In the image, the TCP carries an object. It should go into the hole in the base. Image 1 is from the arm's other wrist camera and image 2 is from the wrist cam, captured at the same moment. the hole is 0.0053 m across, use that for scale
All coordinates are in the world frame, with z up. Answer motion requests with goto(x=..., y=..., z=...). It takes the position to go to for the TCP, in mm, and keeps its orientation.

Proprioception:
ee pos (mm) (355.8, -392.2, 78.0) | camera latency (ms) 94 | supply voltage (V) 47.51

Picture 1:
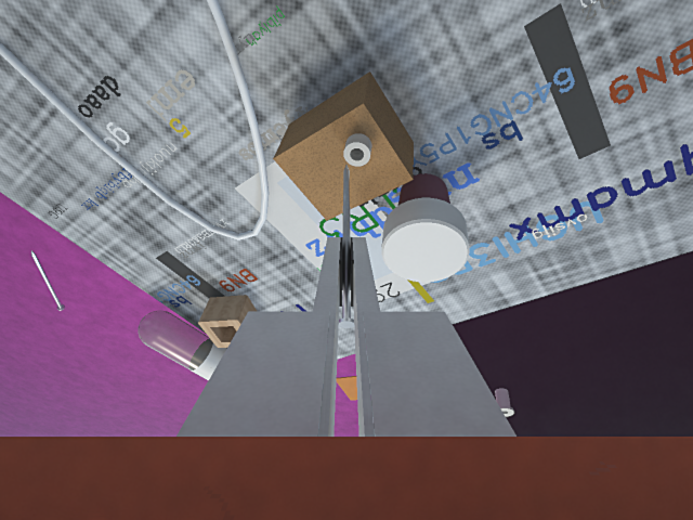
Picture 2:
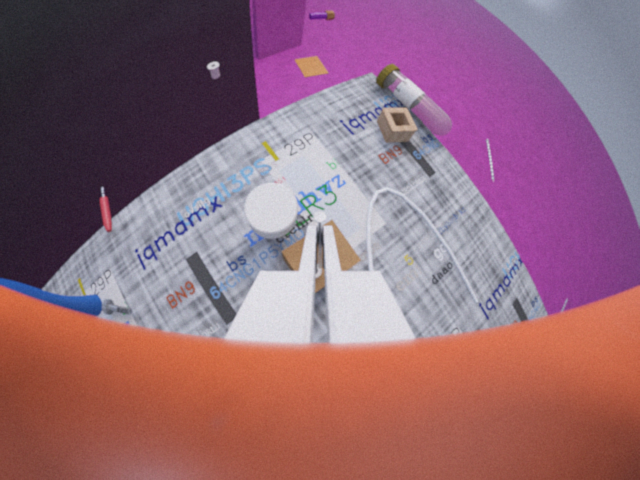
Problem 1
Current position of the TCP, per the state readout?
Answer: (355.8, -392.2, 78.0)
